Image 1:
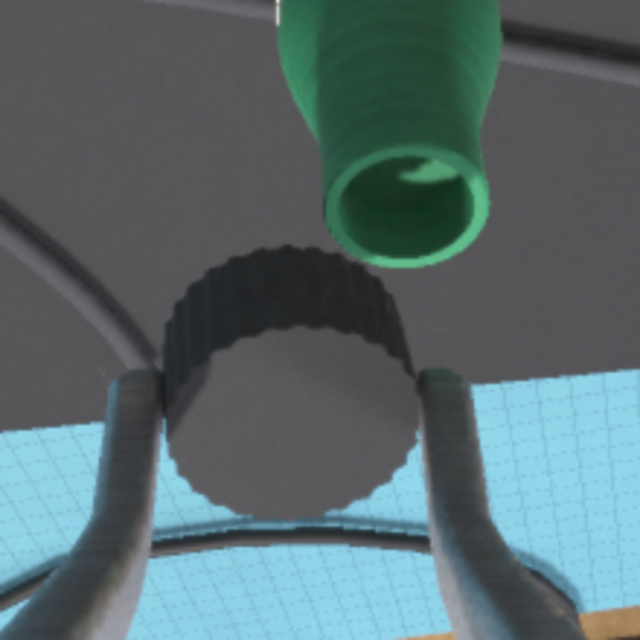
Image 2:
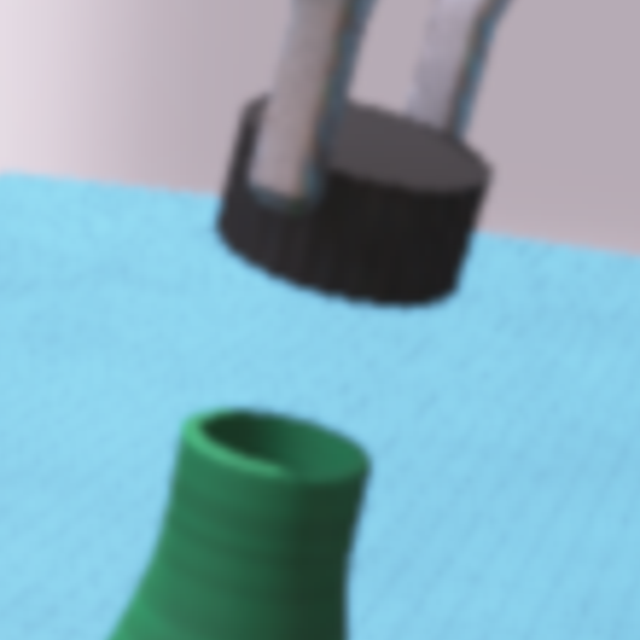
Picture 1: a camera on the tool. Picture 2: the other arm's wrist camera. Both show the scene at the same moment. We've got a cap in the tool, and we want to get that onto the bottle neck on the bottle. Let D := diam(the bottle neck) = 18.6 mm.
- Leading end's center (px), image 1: (282, 342)
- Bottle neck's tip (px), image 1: (406, 209)
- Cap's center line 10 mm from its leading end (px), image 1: (292, 410)
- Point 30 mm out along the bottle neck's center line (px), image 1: (427, 422)
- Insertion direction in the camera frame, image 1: [0.00, -0.57, 0.82]
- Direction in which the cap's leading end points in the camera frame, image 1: [-0.10, -0.48, 0.87]
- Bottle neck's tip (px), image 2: (278, 440)
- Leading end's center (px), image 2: (336, 254)
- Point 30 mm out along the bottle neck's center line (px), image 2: (344, 132)
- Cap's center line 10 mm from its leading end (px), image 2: (362, 161)
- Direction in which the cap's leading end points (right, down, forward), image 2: [-0.24, 0.84, 0.49]
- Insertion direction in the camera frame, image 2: [-0.20, 0.91, 0.37]
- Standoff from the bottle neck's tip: 16 mm
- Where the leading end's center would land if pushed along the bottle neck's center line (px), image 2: (304, 402)
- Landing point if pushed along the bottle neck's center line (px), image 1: (283, 238)
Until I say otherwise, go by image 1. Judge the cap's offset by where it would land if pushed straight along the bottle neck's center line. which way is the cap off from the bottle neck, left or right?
left
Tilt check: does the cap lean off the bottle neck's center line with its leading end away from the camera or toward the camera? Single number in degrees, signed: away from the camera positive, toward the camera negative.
+5
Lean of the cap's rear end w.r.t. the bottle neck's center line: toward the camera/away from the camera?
Toward
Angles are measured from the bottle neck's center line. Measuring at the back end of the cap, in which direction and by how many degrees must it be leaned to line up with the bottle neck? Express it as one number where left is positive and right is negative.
+6°
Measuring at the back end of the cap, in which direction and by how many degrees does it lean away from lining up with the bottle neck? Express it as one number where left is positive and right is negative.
-6°
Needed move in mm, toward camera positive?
4 mm
